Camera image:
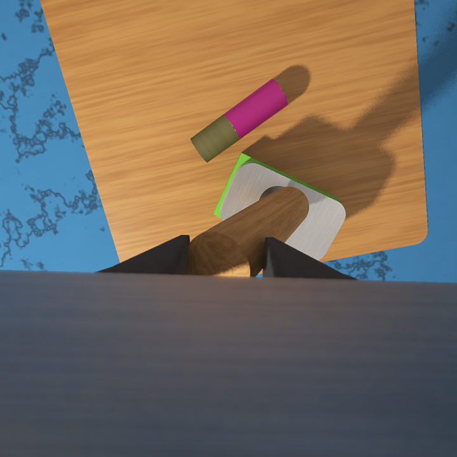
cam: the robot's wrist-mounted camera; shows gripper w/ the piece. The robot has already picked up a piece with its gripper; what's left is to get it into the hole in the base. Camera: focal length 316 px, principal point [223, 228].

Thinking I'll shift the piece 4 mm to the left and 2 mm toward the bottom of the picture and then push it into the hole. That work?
Not yet. Swing the piece's rear end 24° to the right and 3° toward the top of the picture, pivoting on its tip. Then make that move, and slide it straight in.
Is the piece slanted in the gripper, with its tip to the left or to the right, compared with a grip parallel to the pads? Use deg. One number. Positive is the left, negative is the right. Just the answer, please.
-24
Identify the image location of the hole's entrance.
[277, 204]
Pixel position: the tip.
[288, 206]
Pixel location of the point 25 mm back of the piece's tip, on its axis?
[277, 216]
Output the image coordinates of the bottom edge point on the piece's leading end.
[287, 225]
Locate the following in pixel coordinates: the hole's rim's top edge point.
[277, 185]
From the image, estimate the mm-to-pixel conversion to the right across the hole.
1.5
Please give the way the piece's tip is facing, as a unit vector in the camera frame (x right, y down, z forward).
[0.43, -0.26, 0.87]
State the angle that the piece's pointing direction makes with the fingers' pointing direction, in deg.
24
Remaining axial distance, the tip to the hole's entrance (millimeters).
Can't tell exactly from nearly end-on: about 0 to 19 mm. A side view would settle it.
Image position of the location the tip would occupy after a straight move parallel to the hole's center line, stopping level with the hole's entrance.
[284, 202]
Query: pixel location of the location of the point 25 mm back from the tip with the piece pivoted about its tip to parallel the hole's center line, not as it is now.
[297, 214]
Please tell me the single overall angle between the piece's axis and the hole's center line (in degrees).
24
